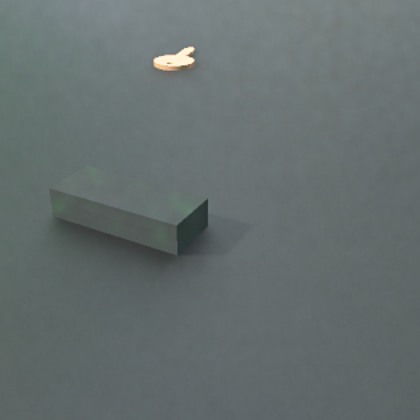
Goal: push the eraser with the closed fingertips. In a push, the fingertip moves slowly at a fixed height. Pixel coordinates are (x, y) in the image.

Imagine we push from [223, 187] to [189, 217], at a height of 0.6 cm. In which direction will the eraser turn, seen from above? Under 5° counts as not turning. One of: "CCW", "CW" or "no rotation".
CW
